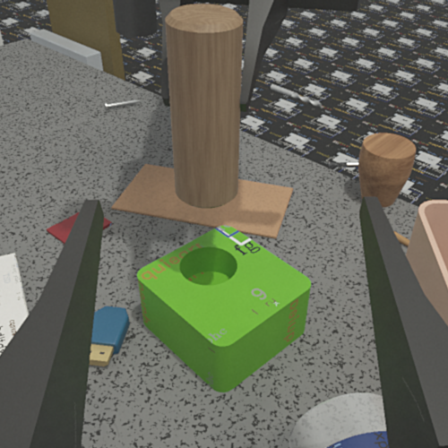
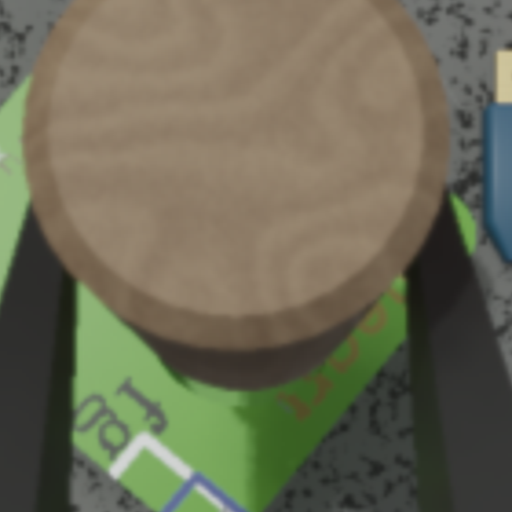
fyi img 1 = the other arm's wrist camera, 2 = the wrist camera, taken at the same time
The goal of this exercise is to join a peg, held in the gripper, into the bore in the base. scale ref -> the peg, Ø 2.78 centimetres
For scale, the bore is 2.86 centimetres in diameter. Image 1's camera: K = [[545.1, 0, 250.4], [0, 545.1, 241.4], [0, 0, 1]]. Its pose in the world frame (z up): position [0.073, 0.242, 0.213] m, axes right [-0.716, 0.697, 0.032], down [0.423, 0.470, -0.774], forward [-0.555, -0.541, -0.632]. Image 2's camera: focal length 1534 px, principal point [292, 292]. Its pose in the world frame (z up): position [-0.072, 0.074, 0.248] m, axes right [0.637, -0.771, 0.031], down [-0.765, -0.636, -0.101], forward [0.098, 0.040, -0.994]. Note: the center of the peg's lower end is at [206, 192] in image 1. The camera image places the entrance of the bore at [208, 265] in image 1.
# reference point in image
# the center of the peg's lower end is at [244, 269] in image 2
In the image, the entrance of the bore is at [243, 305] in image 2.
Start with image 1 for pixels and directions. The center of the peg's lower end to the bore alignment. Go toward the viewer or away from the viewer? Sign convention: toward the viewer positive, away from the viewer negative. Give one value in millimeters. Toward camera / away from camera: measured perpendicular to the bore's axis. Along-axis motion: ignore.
0.0
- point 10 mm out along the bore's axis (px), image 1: [208, 250]
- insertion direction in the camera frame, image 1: [-0.03, 0.77, 0.63]
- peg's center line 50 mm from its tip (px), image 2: [240, 197]
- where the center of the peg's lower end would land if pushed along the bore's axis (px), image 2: [244, 305]
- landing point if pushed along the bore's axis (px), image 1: [208, 265]
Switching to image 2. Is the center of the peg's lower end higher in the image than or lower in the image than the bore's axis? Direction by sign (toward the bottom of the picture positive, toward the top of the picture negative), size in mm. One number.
0.0
